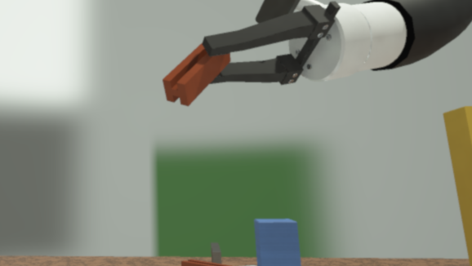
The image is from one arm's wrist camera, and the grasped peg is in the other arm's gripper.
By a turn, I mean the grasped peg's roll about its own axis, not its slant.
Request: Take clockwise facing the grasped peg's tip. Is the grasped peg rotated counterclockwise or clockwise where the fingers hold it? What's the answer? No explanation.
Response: Counterclockwise
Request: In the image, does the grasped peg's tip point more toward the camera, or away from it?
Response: Toward
